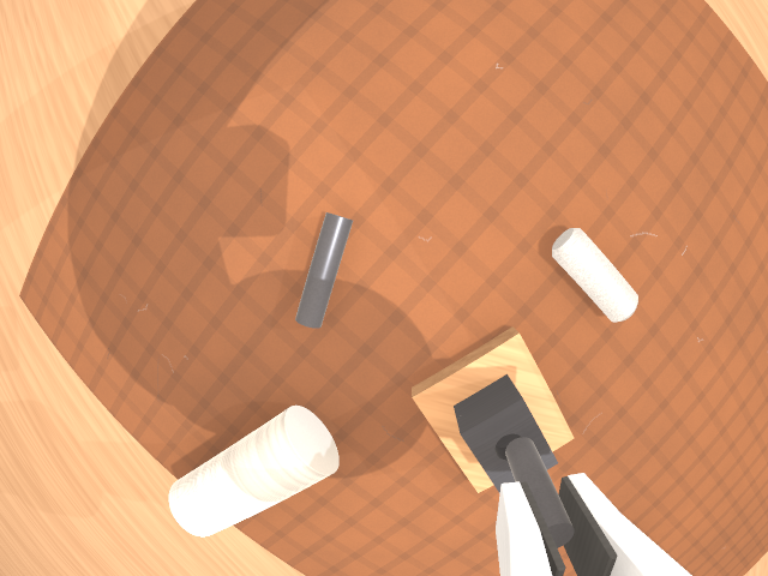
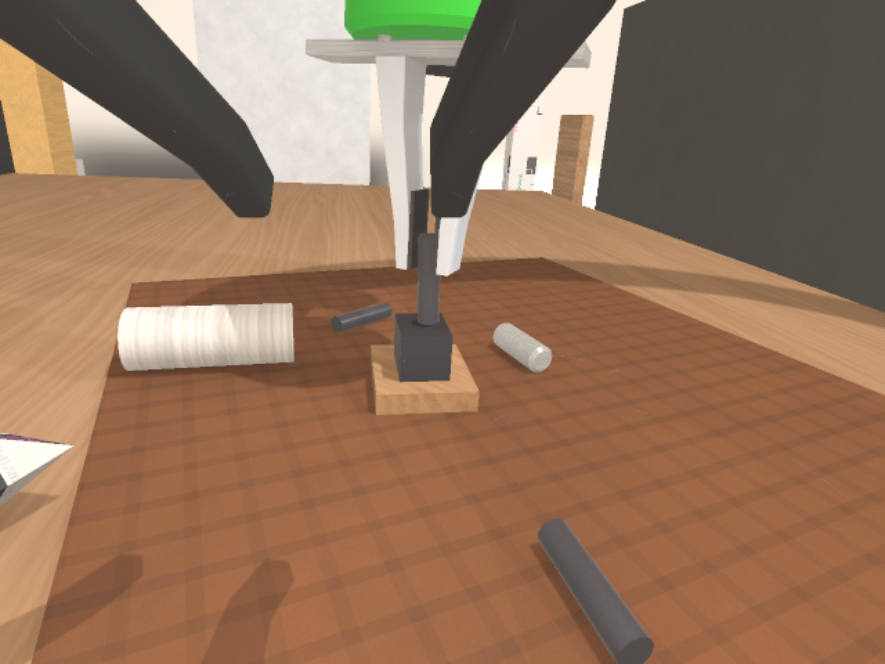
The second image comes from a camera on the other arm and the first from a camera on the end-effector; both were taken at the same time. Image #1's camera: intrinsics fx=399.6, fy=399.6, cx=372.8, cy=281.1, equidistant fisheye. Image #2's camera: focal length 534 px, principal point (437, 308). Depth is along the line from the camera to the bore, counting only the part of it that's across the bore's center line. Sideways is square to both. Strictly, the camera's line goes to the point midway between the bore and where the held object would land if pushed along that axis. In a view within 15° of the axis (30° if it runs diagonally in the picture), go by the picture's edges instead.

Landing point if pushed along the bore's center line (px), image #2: (427, 324)
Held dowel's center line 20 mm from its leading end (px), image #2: (429, 279)
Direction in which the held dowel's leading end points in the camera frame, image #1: [0.08, -0.19, 0.98]
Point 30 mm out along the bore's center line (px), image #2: (424, 260)
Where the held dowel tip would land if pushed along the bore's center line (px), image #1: (518, 446)
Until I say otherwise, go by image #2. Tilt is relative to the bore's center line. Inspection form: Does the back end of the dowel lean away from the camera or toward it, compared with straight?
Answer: The back end leans 3° toward the camera.
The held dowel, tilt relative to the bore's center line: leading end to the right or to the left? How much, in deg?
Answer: 1 degree right
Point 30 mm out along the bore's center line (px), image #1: (534, 502)
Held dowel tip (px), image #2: (428, 320)
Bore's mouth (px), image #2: (422, 323)
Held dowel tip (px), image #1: (520, 449)
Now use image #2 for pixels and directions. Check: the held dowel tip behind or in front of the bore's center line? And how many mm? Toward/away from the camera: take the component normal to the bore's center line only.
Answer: 1.3 mm in front
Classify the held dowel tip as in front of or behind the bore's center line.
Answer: In front
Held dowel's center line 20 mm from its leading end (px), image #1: (535, 487)
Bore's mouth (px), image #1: (510, 447)
